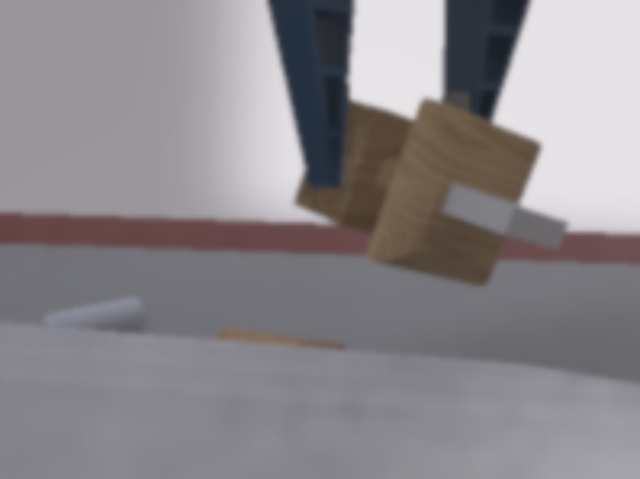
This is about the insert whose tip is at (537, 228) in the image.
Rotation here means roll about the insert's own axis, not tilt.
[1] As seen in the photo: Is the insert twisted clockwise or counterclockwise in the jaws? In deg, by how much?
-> clockwise, 11.3°
